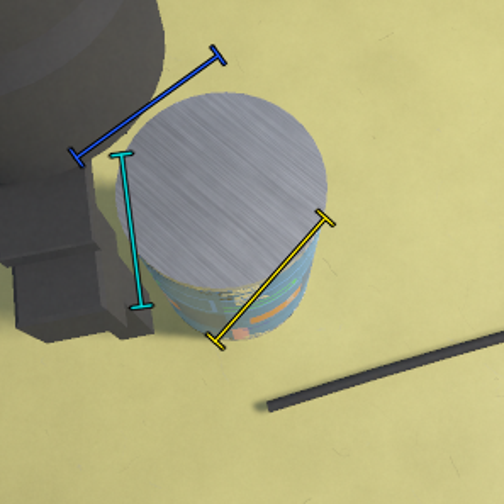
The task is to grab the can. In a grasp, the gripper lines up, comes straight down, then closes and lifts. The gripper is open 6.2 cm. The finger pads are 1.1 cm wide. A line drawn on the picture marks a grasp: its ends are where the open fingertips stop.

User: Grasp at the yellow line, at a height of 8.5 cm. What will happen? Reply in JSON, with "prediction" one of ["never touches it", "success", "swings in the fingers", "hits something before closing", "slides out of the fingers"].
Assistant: {"prediction": "hits something before closing"}
